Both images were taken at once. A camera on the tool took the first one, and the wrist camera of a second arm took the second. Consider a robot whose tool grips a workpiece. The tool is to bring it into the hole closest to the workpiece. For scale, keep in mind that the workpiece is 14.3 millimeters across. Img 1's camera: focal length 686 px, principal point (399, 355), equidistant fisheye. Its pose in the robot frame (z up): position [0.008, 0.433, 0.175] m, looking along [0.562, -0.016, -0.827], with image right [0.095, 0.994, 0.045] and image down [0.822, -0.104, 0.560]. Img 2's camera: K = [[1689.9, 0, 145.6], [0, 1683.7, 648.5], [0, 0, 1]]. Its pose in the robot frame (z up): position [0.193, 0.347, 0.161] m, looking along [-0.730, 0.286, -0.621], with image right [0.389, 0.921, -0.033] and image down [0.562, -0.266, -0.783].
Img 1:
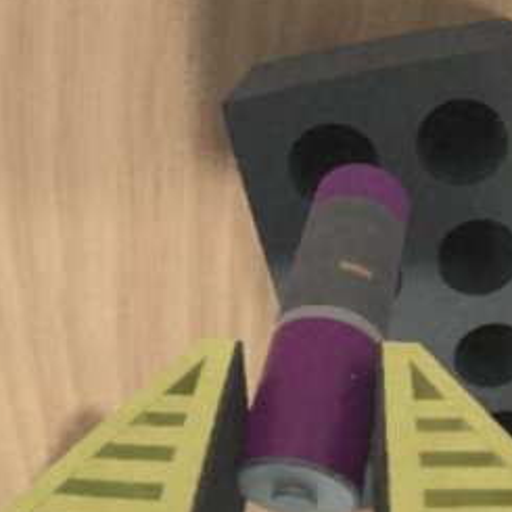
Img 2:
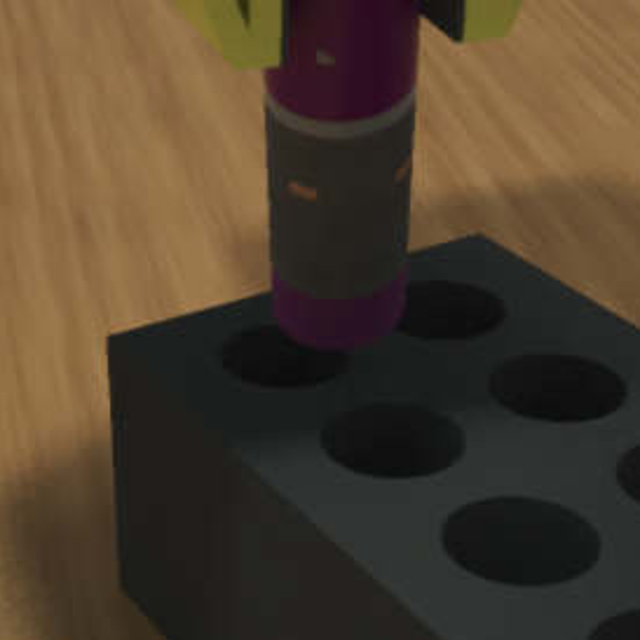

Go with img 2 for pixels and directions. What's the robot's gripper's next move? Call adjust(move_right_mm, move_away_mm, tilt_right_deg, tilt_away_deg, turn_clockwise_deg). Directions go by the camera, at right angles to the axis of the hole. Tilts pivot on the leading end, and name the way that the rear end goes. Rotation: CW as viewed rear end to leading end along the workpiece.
adjust(-5.6, 1.1, 2, 19, 0)
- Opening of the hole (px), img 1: (333, 167)
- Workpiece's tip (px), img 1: (362, 200)
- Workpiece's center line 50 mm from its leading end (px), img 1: (295, 494)
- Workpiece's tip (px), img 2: (338, 303)
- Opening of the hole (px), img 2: (285, 355)
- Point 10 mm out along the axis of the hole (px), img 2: (287, 272)
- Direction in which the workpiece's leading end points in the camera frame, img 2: [0.09, 0.54, 0.84]
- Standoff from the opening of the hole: 7.0 mm
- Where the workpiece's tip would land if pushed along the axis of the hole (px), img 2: (335, 360)
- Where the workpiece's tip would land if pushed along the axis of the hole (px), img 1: (362, 185)
